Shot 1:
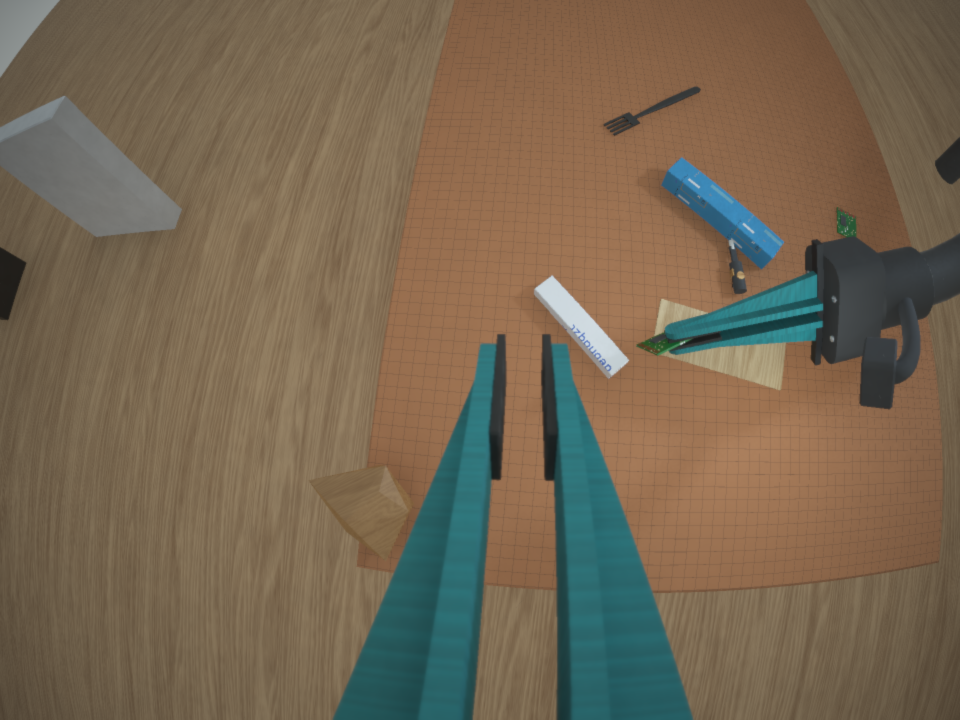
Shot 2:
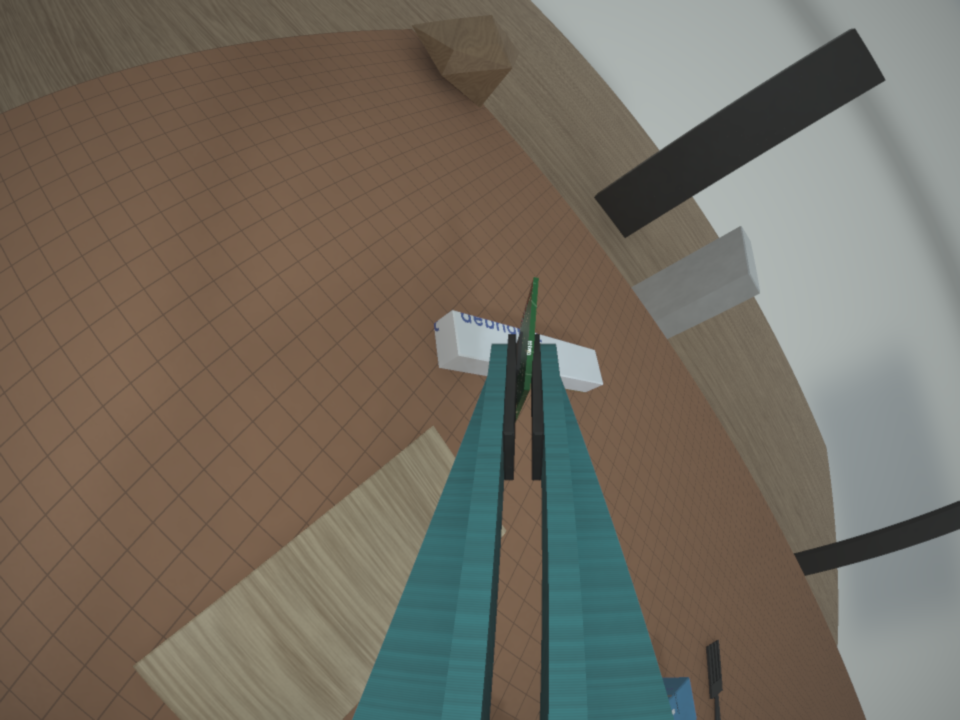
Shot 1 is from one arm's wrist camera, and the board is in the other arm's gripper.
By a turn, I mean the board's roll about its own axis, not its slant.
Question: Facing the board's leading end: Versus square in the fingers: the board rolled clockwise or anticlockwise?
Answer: anticlockwise

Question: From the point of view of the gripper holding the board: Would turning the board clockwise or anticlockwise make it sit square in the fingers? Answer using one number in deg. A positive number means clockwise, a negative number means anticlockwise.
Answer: -9

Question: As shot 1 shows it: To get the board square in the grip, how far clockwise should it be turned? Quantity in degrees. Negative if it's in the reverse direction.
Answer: 9
